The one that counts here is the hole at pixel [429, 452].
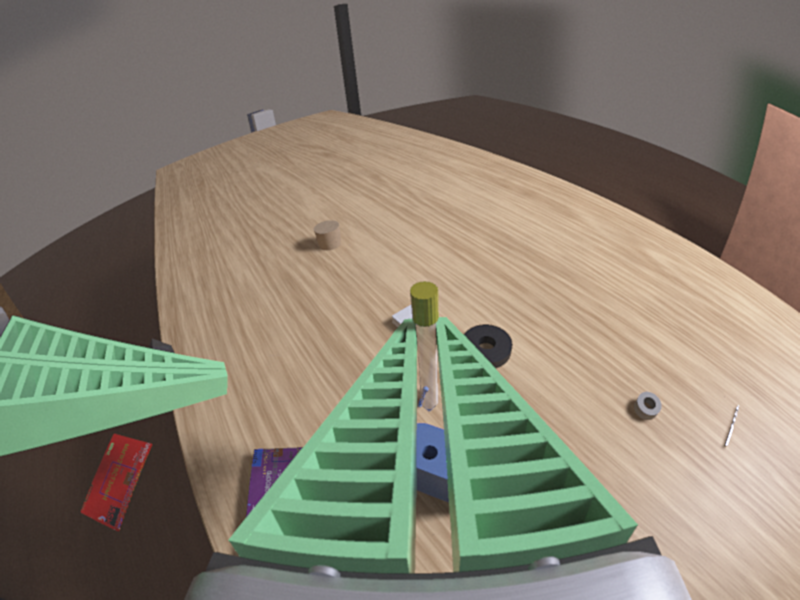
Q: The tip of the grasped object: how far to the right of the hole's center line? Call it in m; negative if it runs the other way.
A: 0.0008
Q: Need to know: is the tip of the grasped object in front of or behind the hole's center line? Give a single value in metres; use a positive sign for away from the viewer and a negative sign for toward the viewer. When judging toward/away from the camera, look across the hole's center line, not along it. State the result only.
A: 0.0144
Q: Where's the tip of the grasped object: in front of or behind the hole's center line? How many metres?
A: 0.0144 m behind
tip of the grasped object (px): (429, 409)
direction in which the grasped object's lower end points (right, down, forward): [0.08, 0.75, 0.65]
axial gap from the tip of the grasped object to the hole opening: 0.0247 m
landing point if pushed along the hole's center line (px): (430, 431)
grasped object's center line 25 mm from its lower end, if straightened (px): (428, 383)
